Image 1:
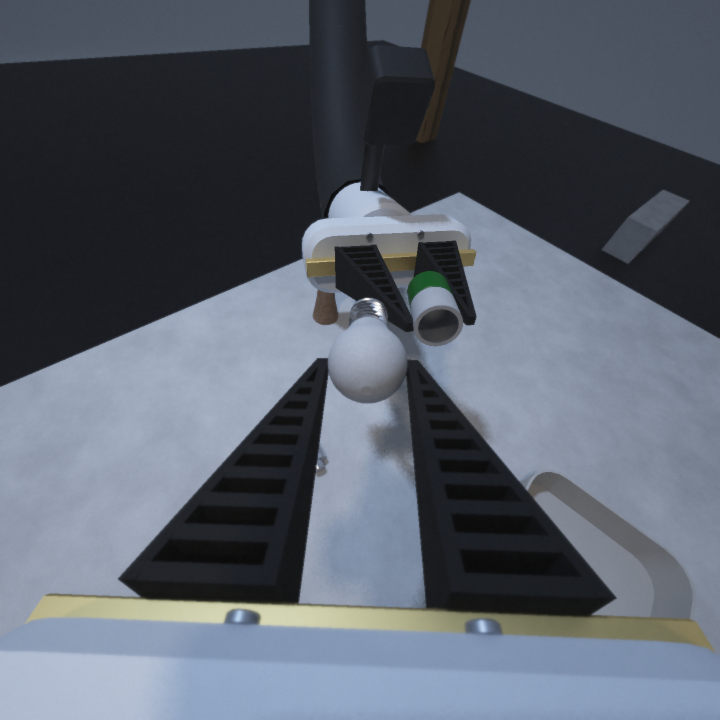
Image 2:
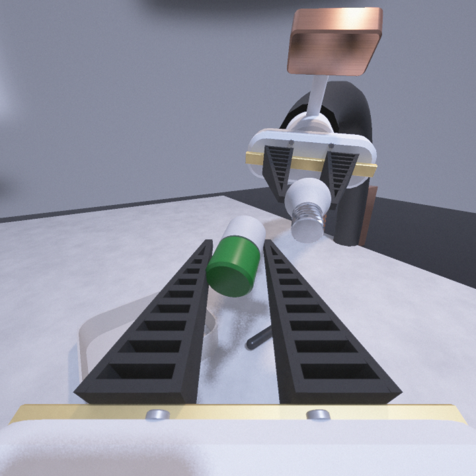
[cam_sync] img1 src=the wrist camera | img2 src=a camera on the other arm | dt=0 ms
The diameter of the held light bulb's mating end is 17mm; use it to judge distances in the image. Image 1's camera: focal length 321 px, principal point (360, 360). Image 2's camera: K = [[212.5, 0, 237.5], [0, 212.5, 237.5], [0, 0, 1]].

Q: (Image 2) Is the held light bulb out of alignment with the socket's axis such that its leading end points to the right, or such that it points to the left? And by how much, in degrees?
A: 0°

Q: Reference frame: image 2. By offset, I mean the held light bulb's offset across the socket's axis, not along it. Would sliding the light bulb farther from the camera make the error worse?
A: No
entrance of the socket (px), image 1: (438, 326)
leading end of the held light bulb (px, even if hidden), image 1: (368, 313)
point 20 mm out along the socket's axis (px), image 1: (446, 353)
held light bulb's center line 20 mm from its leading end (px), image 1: (368, 339)
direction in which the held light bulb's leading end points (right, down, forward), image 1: [0.03, -0.62, 0.78]
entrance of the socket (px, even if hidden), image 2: (246, 232)
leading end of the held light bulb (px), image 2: (307, 231)
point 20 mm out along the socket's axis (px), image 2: (253, 214)
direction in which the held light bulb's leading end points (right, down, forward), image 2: [-0.25, 0.60, -0.76]
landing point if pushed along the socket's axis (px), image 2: (307, 232)
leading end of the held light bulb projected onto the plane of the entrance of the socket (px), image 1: (368, 313)

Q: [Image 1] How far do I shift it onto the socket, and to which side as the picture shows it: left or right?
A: 30.0 mm to the right

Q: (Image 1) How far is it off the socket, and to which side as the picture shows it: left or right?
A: 30.0 mm to the left
